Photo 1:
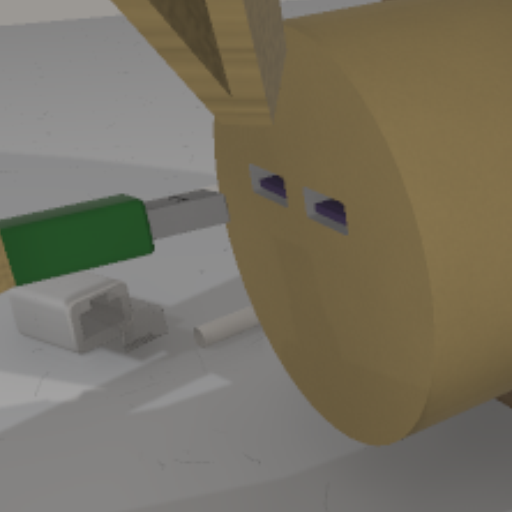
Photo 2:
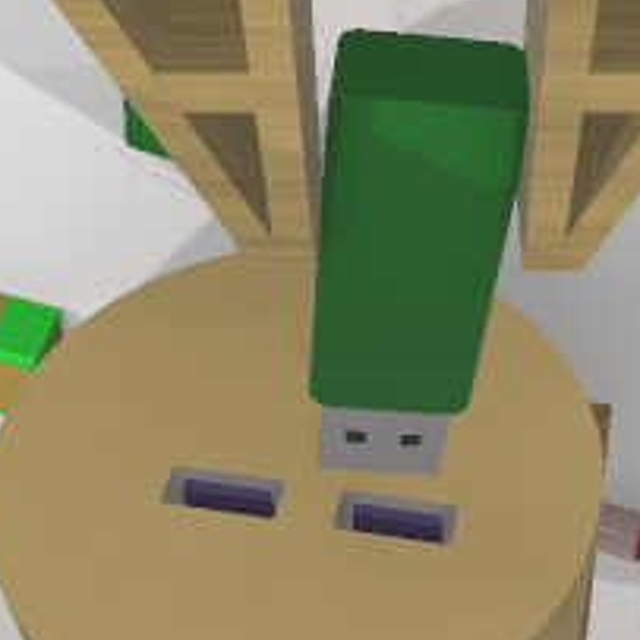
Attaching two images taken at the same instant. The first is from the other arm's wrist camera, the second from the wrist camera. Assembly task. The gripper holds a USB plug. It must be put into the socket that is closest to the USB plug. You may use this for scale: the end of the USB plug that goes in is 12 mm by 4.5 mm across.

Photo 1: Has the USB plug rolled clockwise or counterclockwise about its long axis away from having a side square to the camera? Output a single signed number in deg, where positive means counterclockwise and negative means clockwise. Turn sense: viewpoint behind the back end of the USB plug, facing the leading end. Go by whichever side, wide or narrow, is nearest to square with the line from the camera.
-7.5
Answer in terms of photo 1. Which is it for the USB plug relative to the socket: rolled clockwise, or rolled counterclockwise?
Counterclockwise
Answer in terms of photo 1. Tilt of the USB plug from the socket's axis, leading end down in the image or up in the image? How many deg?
2.6 deg down
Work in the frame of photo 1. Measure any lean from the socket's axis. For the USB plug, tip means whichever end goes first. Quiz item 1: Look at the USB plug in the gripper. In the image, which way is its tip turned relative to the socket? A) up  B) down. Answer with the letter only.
B
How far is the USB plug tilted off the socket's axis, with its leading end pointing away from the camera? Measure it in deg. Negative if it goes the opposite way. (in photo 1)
-6.1
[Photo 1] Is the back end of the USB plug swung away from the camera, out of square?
Yes
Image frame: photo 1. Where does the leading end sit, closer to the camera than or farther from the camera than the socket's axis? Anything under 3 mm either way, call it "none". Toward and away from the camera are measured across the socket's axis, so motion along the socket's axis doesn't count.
none
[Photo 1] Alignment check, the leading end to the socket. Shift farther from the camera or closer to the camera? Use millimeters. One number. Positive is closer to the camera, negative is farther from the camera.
-1.5
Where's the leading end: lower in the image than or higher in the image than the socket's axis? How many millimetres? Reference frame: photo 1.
0.9 mm lower
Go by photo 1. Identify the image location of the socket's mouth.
(267, 185)
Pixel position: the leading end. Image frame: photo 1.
(217, 204)
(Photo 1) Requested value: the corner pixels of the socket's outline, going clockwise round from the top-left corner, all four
(248, 162), (283, 177), (288, 208), (253, 191)
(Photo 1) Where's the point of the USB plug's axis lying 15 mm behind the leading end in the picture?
(119, 227)
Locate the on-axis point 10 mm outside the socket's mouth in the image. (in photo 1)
(210, 200)
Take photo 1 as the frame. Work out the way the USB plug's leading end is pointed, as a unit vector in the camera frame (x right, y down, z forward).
[0.86, -0.23, 0.45]
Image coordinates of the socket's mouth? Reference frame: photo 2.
(395, 516)
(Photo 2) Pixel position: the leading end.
(378, 455)
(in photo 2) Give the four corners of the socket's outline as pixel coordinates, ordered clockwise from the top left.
(342, 489), (458, 506), (451, 545), (331, 527)
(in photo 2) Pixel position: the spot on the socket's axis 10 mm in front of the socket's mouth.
(394, 458)
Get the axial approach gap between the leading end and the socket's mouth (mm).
9.6
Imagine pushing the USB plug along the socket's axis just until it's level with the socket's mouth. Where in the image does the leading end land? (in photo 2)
(381, 511)
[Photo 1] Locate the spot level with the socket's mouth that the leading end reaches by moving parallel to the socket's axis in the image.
(272, 189)
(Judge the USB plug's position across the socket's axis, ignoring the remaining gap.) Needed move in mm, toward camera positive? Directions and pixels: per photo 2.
0.7 mm
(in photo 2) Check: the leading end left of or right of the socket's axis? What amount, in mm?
1.5 mm left
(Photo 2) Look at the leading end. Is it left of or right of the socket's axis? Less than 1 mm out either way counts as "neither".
Left
